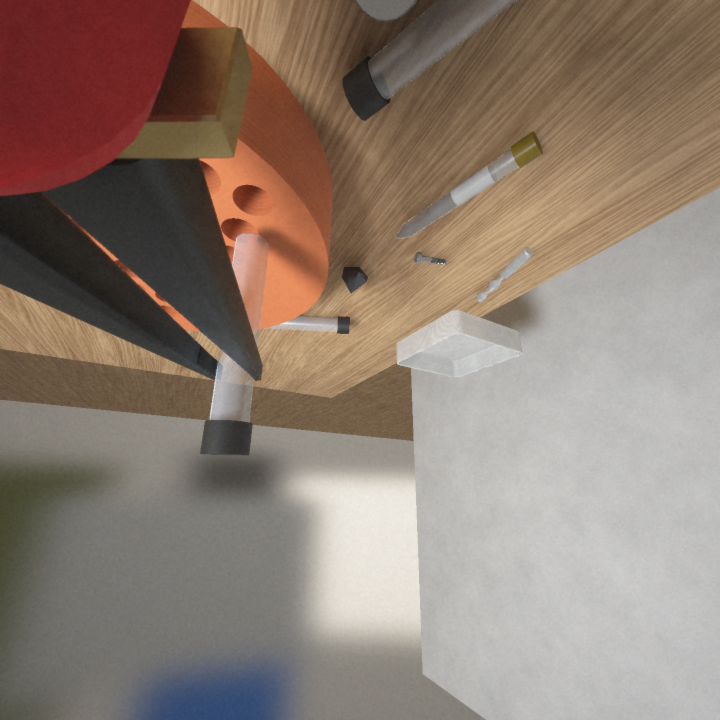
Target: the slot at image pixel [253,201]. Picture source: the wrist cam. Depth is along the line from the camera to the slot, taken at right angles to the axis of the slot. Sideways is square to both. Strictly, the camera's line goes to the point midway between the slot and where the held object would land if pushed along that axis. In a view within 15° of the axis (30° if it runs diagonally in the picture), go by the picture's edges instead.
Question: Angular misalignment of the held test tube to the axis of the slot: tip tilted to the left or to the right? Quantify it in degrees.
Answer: left, 1°

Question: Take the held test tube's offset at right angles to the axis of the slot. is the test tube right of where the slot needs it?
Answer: yes

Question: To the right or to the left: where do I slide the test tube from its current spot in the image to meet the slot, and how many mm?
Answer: To the left, 3.0 mm

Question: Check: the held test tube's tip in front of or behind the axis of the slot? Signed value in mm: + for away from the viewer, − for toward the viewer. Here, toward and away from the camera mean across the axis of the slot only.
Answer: 18.2

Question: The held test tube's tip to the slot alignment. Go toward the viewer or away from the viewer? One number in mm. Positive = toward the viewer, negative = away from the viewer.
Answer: 18.2

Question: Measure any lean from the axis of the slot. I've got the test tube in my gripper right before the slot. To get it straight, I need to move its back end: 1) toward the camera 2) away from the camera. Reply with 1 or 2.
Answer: 1

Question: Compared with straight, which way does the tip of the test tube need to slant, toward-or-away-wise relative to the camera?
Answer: Away from the camera
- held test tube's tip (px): (252, 242)
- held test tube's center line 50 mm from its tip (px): (241, 327)
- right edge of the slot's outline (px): (273, 207)
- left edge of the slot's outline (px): (232, 194)
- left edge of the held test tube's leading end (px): (237, 238)
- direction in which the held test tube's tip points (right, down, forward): [0.02, -0.95, 0.30]
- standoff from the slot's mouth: 10.3 mm
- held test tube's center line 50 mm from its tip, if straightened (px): (239, 324)
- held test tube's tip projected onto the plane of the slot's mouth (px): (255, 226)
